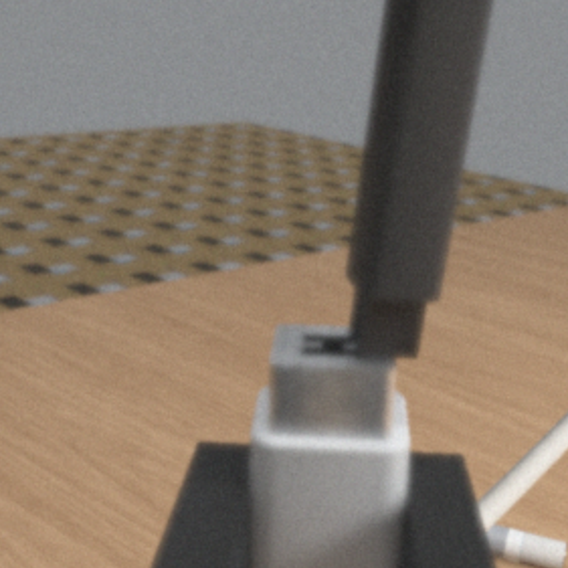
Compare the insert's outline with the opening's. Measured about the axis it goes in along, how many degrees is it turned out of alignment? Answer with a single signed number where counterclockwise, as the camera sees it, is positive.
+13 degrees
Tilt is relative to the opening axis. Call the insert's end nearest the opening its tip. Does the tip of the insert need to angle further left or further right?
Further right
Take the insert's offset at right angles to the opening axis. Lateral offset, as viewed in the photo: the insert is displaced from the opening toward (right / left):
Right
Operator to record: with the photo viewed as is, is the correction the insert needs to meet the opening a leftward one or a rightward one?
Leftward
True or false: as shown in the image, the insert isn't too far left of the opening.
True
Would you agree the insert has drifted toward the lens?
Yes
